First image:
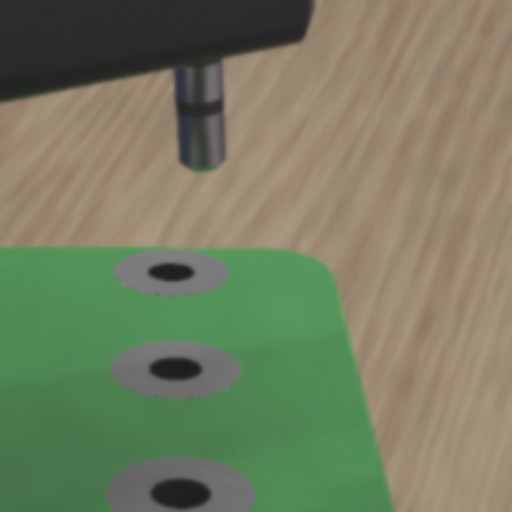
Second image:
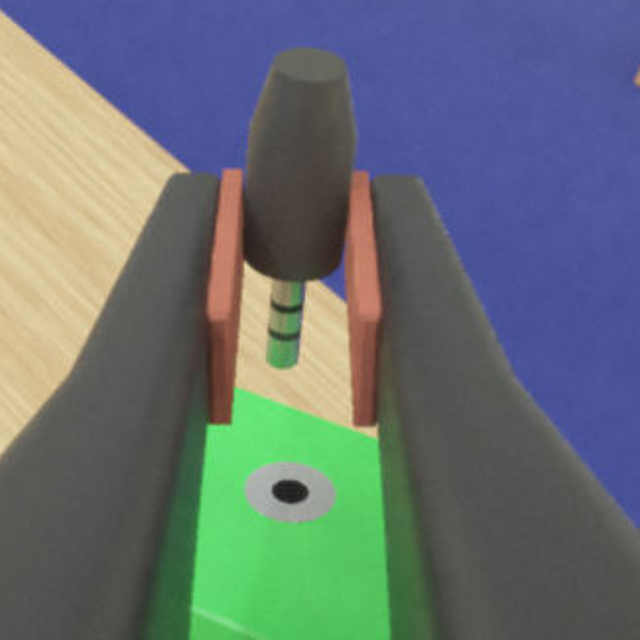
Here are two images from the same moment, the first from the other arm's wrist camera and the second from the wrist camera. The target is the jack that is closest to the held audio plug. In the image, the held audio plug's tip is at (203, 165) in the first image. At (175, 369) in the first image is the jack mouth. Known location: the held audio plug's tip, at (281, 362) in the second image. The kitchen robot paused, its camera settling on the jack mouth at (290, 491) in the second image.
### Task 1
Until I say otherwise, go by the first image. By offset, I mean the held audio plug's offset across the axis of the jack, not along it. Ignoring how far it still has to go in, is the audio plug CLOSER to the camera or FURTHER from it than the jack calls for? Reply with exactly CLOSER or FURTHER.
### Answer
FURTHER

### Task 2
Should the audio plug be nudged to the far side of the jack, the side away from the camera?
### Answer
No

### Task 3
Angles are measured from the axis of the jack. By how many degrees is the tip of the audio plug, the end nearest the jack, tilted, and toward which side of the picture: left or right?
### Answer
4° to the right

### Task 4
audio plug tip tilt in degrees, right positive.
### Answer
4

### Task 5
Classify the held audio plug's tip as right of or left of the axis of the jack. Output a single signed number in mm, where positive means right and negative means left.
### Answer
1.7
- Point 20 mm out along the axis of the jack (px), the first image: (180, 106)
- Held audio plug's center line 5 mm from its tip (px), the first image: (199, 97)
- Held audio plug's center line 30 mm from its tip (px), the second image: (305, 108)
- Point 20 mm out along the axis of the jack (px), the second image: (307, 337)
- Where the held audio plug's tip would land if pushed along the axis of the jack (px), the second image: (270, 471)
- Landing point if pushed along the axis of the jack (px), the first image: (197, 350)

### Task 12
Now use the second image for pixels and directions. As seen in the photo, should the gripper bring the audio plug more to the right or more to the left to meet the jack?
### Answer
It should bring it more to the right.

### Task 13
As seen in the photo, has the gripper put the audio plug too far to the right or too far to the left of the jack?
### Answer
It has put it too far to the left.

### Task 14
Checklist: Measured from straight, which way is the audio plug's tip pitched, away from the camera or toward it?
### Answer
The tip is pitched 5° away from the camera.

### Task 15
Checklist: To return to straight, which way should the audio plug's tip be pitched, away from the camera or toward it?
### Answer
The tip should be pitched 5° toward the camera.
